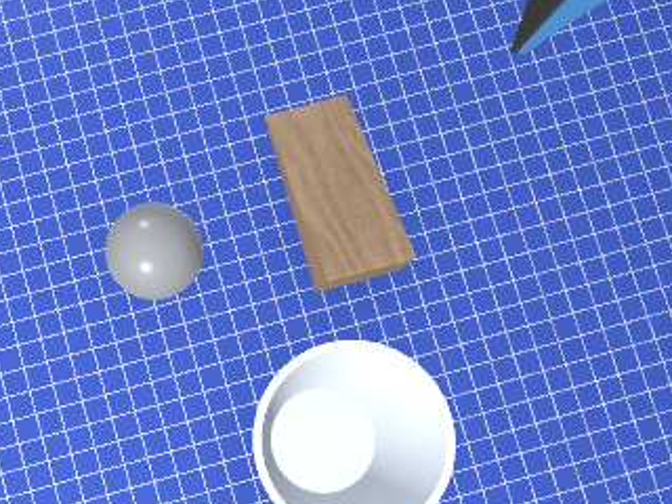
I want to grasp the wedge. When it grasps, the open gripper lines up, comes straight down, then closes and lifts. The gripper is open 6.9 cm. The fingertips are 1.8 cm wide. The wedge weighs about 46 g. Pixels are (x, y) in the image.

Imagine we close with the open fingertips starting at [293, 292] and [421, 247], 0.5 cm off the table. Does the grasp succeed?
Yes
